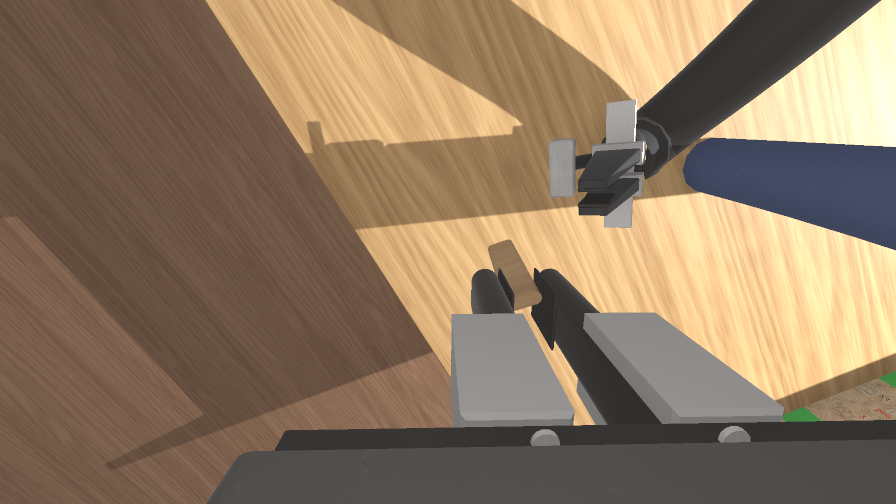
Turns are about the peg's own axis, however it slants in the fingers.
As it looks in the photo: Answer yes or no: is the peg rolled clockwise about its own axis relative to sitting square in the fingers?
No
